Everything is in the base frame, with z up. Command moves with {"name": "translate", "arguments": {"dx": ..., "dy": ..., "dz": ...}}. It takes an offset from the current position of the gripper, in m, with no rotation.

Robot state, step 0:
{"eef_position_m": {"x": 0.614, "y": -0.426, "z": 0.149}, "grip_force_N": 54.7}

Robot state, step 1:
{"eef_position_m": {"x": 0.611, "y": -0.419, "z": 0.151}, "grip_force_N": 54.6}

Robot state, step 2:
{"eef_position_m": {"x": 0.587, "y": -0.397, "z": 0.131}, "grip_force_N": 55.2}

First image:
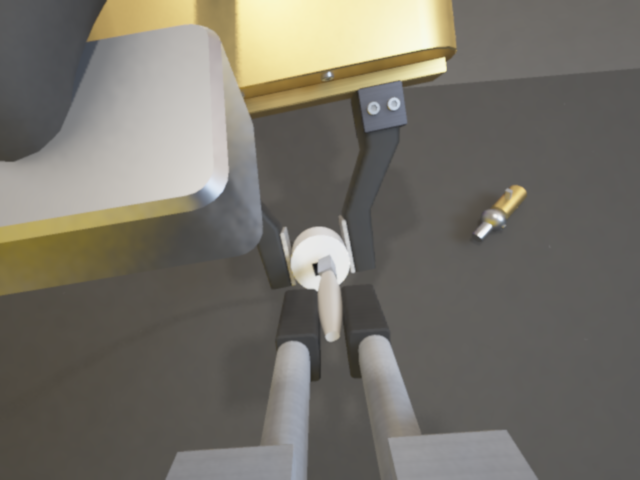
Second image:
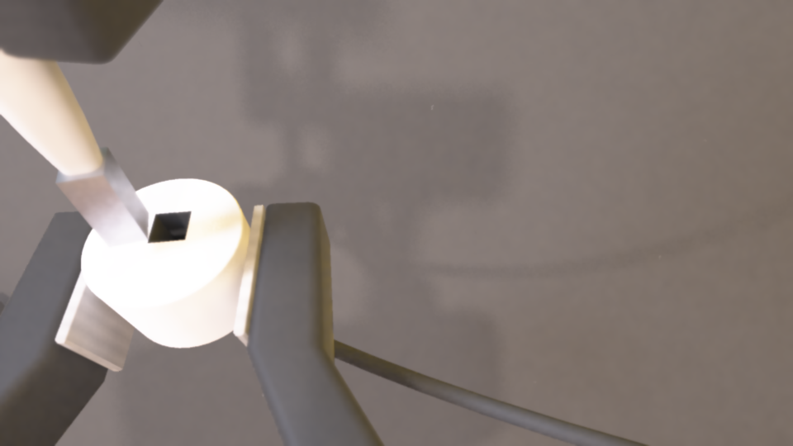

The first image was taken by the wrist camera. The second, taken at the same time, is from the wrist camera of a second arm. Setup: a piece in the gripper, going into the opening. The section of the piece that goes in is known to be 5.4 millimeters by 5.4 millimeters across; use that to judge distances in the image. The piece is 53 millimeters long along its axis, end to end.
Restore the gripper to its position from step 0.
{"name": "translate", "arguments": {"dx": 0.027, "dy": -0.029, "dz": 0.018}}
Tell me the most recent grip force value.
55.2 N
